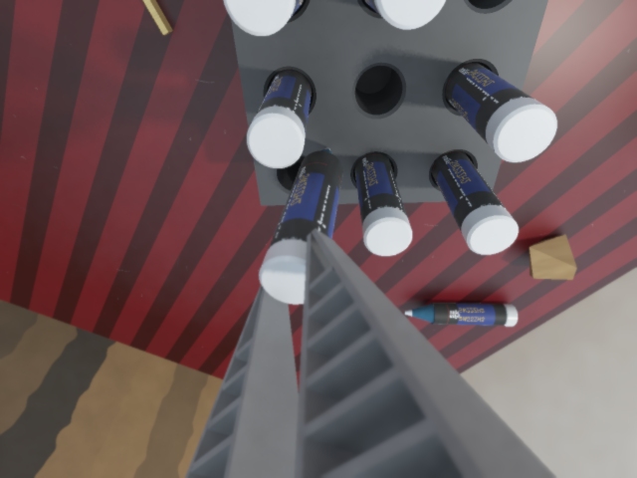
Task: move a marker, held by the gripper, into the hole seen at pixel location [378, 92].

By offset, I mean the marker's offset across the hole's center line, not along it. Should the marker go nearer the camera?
Yes

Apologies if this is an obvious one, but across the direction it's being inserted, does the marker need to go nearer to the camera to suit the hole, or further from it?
nearer

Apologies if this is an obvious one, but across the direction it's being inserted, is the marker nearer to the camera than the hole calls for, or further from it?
further

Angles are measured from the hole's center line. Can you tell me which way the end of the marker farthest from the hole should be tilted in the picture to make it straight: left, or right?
Right

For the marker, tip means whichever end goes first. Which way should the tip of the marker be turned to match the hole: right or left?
Left

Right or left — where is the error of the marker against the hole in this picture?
Left

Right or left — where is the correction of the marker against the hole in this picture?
Right

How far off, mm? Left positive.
26.5 mm
